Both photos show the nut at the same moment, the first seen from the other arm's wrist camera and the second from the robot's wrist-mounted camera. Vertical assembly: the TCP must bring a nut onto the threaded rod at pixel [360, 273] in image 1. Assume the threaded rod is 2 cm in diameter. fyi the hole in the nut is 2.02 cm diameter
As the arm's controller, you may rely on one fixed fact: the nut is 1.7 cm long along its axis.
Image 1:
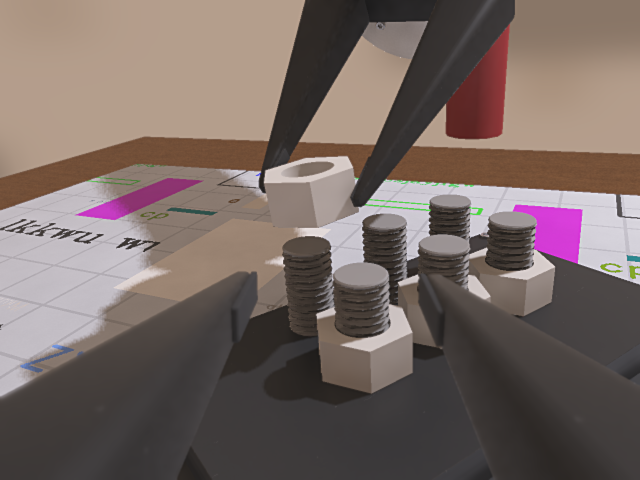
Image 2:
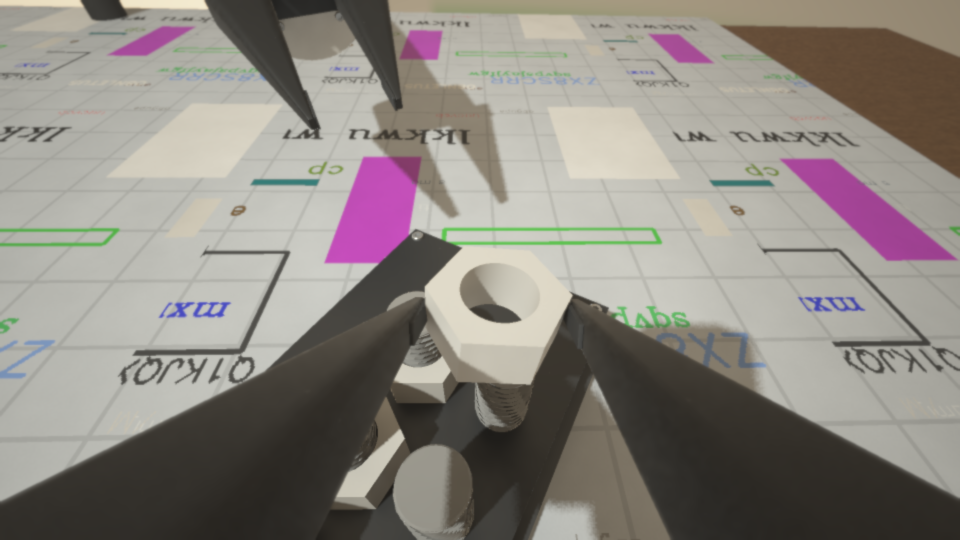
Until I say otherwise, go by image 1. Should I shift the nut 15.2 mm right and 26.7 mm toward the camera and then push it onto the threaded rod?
Not yet. Swing the nut's top 6 deg right, pivoting on its bottom. Then make that move, and slide it straight on.
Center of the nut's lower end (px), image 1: (314, 212)
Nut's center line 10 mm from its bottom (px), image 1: (310, 187)
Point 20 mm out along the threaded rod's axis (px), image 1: (358, 218)
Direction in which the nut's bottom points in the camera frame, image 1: [0.16, 0.92, 0.37]
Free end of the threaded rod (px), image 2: (414, 312)
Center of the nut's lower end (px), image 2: (491, 331)
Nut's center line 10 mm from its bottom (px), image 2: (496, 308)
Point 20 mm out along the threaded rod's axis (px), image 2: (406, 272)
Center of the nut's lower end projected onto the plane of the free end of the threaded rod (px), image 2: (490, 357)
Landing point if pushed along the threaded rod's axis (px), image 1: (317, 246)
